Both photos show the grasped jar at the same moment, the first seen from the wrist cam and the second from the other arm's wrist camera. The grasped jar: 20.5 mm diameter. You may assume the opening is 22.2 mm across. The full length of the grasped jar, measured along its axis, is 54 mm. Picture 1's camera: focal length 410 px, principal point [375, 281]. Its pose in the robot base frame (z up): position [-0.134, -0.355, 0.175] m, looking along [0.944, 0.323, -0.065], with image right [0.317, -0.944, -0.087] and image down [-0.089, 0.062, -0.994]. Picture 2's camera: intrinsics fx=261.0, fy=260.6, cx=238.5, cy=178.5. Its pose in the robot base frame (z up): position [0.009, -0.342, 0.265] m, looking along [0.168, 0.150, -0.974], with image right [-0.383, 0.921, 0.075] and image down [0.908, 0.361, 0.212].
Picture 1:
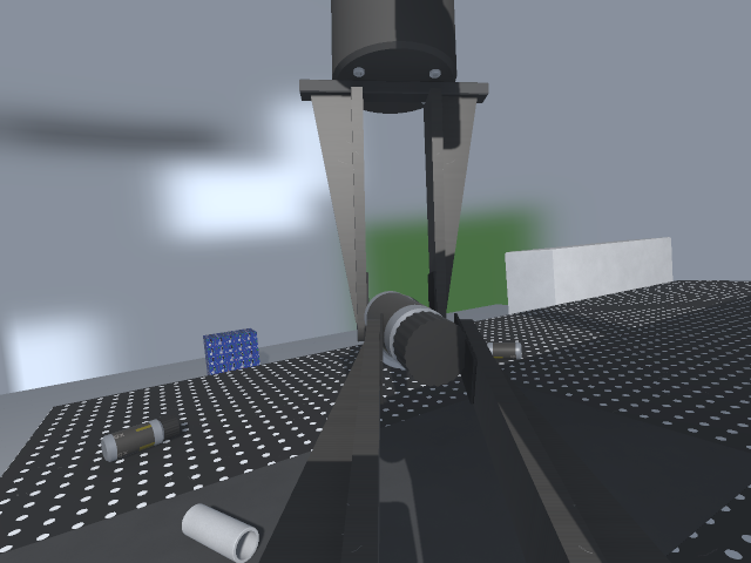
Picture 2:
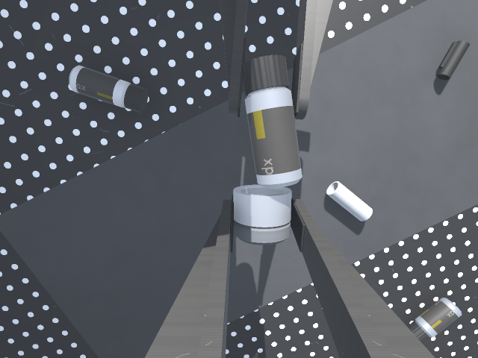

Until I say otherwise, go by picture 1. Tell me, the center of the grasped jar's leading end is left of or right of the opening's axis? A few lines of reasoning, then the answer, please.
Leading end at [387, 315], opening at [404, 335]
Gap along the axis ≈ 4.8 mm
Pushed straight in, it lands at [386, 312]
Its miss has a component of 17.4 px left
Scale that way ≈ 2.36 px/mm
Offset = 17.4 / 2.36 = 7.4 mm
=> Left

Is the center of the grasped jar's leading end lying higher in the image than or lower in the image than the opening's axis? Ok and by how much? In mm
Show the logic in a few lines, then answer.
Leading end at [387, 315], opening at [404, 335]
Gap along the axis ≈ 4.8 mm
Pushed straight in, it lands at [386, 312]
Its miss has a component of 22.9 px up in the image
Scale that way ≈ 2.33 px/mm
Offset = 22.9 / 2.33 = 9.8 mm
=> 9.8 mm higher

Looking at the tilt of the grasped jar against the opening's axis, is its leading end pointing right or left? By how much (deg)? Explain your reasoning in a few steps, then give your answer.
Leading end at [387, 315]
50 mm back along its center line: [432, 349]
If it were straight, that would be at [405, 349]
The difference has a component of 27.8 px right
At about 3.44 px/mm, that's 27.8 / 3.44 = 8.1 mm
Its rear end leans asin(8.1 / 50) = 9° that way, so its leading end points left
=> 9° left

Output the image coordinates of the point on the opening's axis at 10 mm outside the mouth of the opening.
[407, 341]

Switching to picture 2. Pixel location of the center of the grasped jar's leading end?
[280, 183]

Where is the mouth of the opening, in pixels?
[262, 189]

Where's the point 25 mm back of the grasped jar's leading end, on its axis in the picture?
[272, 129]

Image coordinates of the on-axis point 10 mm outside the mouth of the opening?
[262, 169]

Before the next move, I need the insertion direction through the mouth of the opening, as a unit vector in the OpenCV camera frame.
[0.00, 0.99, 0.16]

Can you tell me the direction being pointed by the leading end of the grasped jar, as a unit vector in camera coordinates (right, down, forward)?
[0.16, 0.98, 0.15]

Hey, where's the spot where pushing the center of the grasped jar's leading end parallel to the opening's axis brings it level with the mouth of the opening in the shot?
[279, 193]

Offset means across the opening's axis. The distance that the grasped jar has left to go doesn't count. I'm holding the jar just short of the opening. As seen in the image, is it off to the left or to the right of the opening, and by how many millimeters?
To the right, 8.5 mm

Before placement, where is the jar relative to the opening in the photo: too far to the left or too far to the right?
It's too far to the right.

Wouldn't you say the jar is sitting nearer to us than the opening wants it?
Yes

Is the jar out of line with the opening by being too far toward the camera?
Yes
